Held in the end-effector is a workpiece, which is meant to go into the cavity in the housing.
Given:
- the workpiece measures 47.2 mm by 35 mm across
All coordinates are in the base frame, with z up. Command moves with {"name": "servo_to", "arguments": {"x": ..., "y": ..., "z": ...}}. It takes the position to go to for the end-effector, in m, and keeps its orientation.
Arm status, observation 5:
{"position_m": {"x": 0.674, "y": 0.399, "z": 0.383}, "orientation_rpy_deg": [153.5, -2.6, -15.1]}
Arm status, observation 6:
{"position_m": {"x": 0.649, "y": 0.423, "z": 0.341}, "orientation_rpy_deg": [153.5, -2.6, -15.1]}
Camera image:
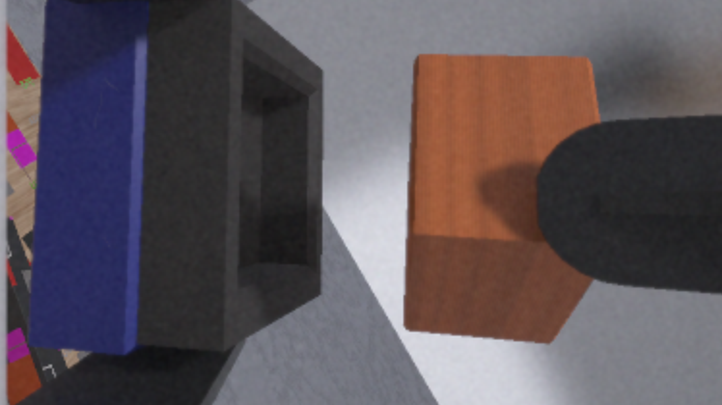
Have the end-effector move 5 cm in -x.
{"name": "servo_to", "arguments": {"x": 0.599, "y": 0.423, "z": 0.341}}
